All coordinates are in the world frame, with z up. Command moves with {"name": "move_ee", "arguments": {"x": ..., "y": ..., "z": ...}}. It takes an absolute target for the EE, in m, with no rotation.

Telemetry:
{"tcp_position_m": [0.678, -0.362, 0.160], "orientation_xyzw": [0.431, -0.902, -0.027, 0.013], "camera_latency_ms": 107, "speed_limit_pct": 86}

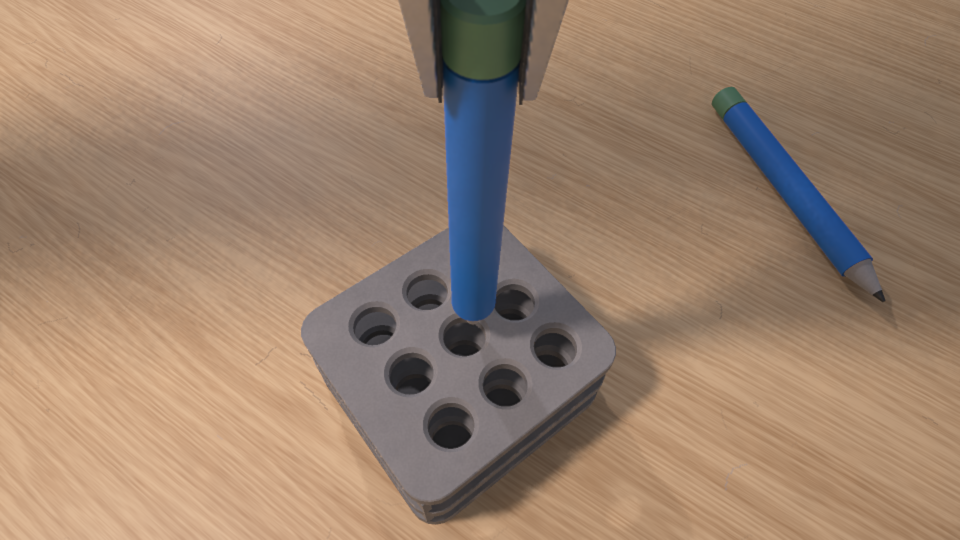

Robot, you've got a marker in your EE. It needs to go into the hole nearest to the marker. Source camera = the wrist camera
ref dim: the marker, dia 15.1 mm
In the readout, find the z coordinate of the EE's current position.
0.160 m
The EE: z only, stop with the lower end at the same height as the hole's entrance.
{"name": "move_ee", "arguments": {"x": 0.678, "y": -0.362, "z": 0.159}}
